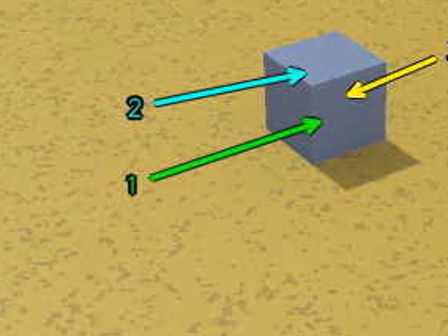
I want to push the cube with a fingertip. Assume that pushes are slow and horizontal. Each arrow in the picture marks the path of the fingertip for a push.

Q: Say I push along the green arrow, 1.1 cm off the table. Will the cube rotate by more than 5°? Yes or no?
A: Yes

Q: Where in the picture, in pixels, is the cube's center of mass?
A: (324, 96)

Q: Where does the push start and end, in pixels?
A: From (152, 178) to (318, 122)
